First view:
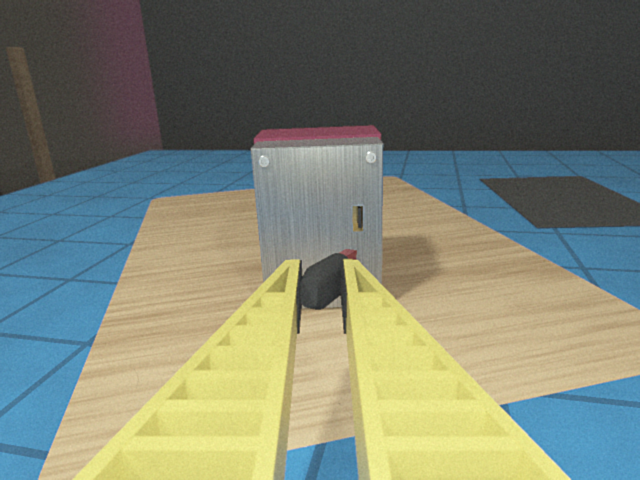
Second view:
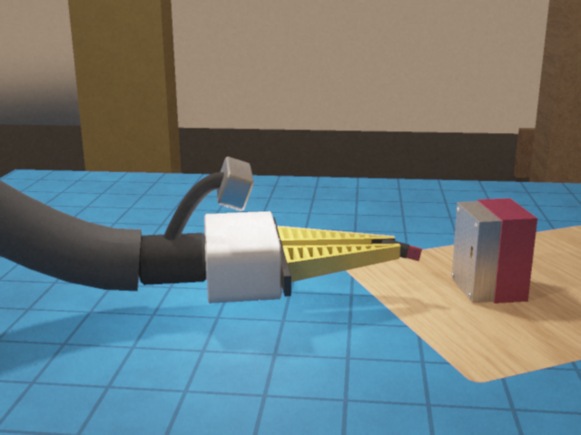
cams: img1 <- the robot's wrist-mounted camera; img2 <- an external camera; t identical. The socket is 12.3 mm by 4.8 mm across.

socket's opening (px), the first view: (357, 218)
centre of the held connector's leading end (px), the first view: (350, 265)
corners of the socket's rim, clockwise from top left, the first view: (352, 206), (363, 205), (363, 231), (352, 231)
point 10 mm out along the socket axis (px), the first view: (359, 225)
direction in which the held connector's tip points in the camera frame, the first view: [0.39, -0.17, 0.90]
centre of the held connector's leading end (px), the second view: (420, 255)
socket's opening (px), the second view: (471, 252)
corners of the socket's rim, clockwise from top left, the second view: (471, 245), (473, 247), (471, 259), (470, 257)
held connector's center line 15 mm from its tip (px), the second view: (404, 250)
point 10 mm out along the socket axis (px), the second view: (461, 252)
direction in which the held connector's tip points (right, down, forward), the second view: [0.95, 0.25, -0.20]
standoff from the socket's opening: 46.0 mm
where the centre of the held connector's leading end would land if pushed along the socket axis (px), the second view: (468, 252)
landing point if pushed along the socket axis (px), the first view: (344, 225)

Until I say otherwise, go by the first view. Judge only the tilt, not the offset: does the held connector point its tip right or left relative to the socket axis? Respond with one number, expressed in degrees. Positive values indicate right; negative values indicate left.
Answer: 21

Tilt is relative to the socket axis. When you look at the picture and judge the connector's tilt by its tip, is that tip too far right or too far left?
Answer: The tip is too far right.

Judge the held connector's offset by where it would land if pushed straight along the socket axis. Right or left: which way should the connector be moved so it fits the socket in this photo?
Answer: right

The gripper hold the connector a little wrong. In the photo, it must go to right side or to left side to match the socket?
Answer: Right side

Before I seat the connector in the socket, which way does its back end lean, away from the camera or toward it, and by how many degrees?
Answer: Toward the camera, by 14 degrees.

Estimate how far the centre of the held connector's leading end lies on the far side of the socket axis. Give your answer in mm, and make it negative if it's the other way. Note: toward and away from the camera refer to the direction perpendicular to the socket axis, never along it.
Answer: 1.7

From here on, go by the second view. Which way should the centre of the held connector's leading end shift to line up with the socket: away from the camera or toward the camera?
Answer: toward

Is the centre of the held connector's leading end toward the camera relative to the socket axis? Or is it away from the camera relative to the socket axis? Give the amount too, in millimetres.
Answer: away, 6.7 mm

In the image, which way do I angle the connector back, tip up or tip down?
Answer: Tip up

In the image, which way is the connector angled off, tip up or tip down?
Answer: Tip down

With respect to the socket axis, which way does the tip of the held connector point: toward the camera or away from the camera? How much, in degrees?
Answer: toward, 17°

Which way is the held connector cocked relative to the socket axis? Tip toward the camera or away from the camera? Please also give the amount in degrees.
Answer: toward, 17°
